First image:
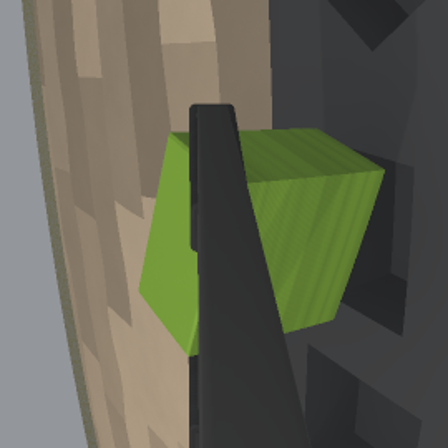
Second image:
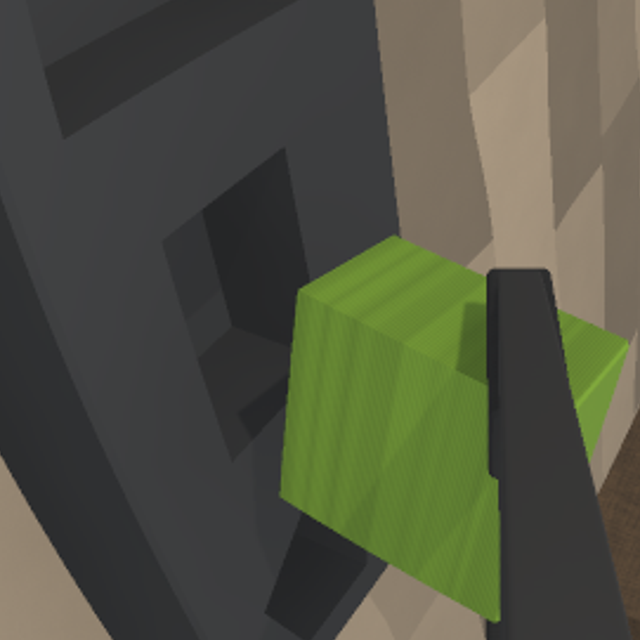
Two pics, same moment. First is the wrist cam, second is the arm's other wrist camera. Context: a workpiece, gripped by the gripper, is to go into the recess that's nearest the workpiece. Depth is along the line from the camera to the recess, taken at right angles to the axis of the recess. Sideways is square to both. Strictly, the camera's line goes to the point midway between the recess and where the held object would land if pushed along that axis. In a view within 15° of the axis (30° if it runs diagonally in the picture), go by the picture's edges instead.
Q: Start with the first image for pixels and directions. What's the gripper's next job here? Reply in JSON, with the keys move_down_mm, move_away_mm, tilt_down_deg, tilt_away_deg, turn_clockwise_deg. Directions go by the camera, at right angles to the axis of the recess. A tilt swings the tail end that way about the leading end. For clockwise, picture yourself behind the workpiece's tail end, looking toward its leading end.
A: {"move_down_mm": 7.1, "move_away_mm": 3.4, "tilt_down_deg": 6, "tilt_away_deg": 7, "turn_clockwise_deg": -13}

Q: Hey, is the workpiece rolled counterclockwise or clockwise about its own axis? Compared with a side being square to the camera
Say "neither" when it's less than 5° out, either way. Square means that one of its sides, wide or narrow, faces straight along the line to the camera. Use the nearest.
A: Clockwise

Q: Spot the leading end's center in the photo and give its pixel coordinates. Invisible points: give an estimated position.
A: (327, 224)

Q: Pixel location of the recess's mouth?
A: (369, 239)

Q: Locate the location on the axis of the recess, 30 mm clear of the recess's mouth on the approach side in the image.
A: (275, 271)

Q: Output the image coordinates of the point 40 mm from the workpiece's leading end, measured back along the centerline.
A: (189, 244)

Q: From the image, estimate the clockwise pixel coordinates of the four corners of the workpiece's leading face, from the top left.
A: (319, 131), (384, 171), (334, 315), (280, 267)

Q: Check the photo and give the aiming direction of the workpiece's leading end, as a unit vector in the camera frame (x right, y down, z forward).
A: [0.86, 0.03, 0.51]

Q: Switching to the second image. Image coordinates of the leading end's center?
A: (331, 367)

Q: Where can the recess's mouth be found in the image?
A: (255, 309)

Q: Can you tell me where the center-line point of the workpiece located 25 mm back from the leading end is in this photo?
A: (461, 436)

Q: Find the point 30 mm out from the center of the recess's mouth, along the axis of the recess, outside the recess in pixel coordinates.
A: (408, 361)

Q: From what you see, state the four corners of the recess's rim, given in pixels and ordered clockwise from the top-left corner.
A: (161, 241), (284, 146), (326, 360), (231, 462)

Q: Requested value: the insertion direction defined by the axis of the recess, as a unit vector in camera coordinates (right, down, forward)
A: [-0.89, -0.22, 0.40]

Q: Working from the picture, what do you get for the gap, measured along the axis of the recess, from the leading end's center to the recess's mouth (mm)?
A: 14.0 mm

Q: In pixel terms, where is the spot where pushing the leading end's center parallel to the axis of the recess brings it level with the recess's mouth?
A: (266, 343)

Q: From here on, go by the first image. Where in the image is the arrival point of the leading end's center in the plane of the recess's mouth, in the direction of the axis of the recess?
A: (369, 211)

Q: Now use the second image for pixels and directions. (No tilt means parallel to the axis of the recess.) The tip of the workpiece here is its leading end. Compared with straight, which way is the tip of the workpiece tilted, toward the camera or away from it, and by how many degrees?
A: Toward the camera, 4°

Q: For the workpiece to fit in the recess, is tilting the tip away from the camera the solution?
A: Yes
